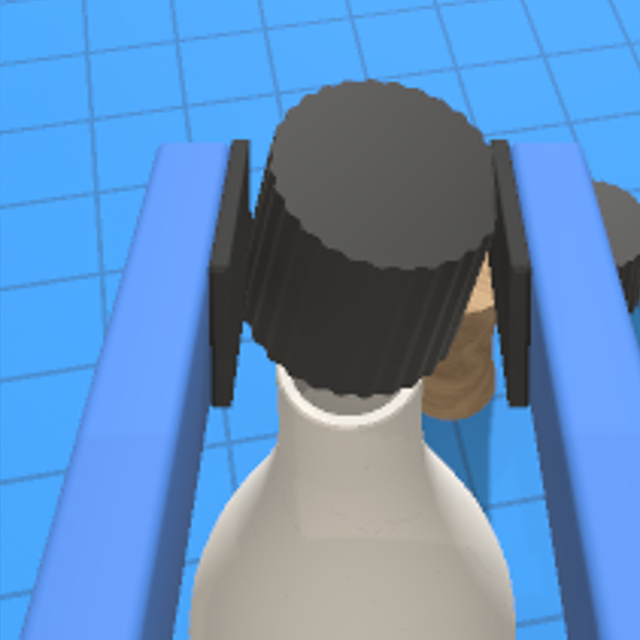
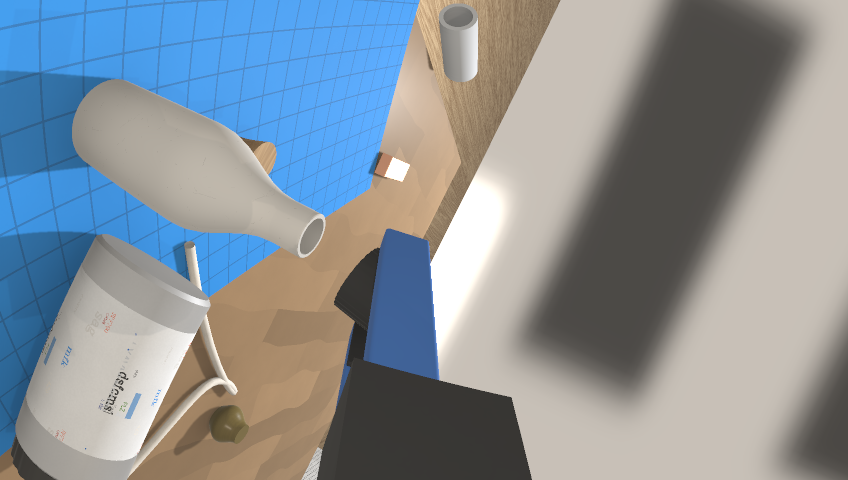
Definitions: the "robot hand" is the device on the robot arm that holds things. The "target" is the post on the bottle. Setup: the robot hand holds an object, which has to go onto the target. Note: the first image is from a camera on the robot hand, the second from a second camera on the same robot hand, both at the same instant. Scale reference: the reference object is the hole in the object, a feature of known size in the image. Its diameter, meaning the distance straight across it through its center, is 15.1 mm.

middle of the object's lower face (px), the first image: (349, 296)
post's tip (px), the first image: (349, 361)
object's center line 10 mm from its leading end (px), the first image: (372, 219)
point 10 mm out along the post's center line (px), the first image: (348, 294)
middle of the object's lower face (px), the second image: (357, 276)
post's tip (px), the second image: (311, 236)
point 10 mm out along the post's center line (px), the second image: (340, 251)
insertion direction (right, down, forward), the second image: [-0.88, -0.43, 0.21]
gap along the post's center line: 19.8 mm
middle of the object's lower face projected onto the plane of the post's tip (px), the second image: (296, 243)
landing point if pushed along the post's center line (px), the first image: (350, 433)
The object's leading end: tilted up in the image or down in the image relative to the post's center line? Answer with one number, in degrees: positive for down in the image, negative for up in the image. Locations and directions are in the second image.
-10
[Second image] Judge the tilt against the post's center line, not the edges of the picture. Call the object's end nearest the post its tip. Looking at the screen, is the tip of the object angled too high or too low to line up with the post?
Too high
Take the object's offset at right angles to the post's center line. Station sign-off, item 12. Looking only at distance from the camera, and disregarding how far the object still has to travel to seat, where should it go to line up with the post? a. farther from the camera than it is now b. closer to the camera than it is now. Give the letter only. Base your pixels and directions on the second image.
a
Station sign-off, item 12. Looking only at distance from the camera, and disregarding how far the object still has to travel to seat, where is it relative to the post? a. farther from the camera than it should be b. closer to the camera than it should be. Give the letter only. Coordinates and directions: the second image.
b
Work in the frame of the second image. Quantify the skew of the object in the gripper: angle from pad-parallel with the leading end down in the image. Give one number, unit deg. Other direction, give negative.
-11
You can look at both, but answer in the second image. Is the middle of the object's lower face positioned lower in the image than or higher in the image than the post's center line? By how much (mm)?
3.8 mm lower
